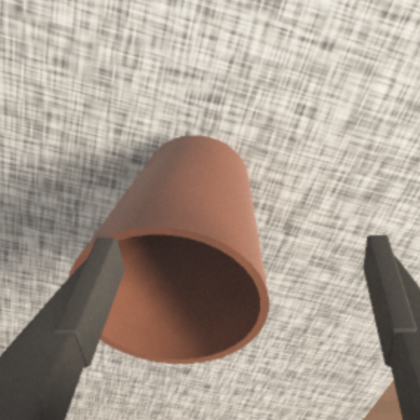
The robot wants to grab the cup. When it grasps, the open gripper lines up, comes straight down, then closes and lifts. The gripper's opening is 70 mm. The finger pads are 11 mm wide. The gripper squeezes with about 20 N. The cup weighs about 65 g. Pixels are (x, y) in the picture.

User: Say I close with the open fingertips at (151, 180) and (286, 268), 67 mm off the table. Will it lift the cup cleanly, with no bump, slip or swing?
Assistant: No.
